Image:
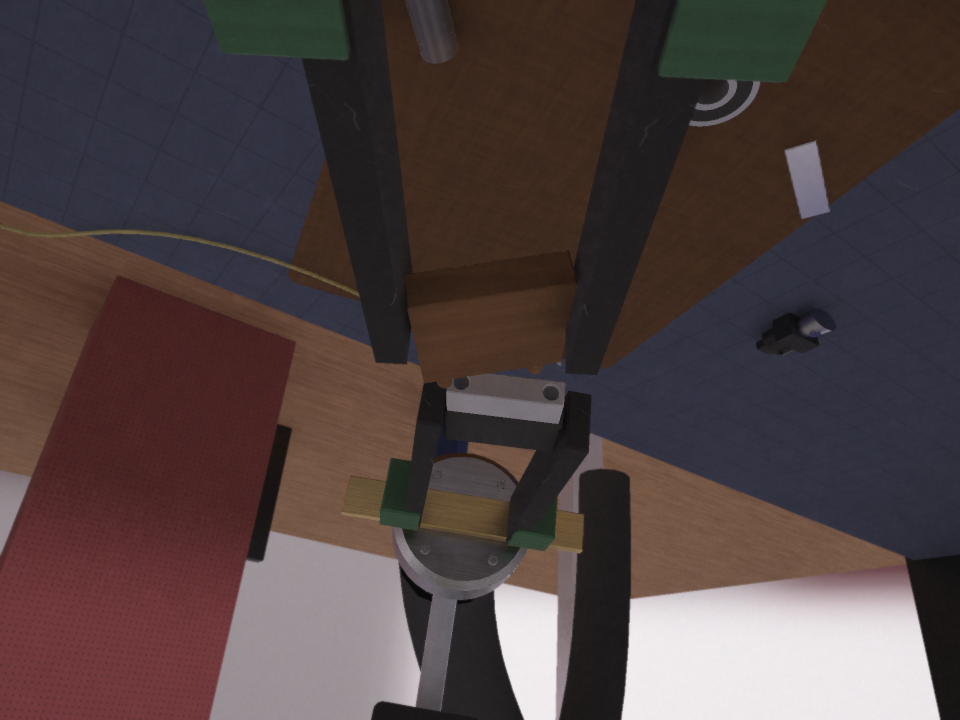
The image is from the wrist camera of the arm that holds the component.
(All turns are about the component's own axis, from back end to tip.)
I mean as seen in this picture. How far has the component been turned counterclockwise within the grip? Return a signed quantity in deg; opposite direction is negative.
12.5

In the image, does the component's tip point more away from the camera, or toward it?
Away

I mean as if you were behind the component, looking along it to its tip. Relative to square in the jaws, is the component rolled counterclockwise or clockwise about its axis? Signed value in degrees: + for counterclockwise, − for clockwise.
12.5

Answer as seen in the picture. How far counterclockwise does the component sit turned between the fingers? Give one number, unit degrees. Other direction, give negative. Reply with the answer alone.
12.5
